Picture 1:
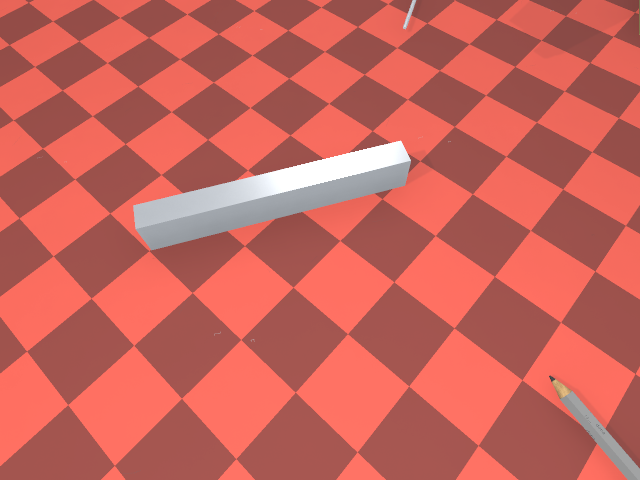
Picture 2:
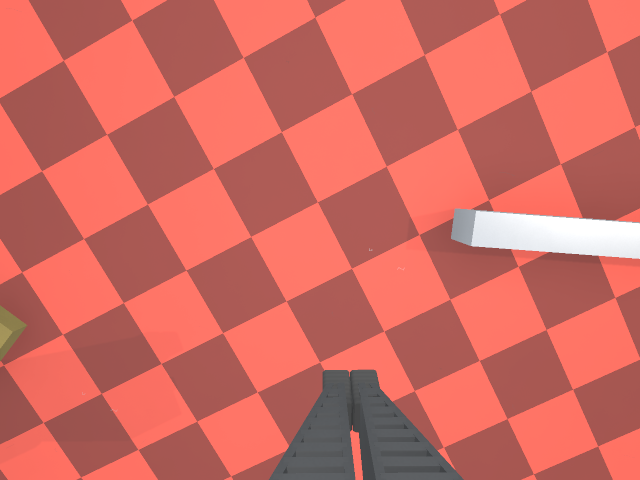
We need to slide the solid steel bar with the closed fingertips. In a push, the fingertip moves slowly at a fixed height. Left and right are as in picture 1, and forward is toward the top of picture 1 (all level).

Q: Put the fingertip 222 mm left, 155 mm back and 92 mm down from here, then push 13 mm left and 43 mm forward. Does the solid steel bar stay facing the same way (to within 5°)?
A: No
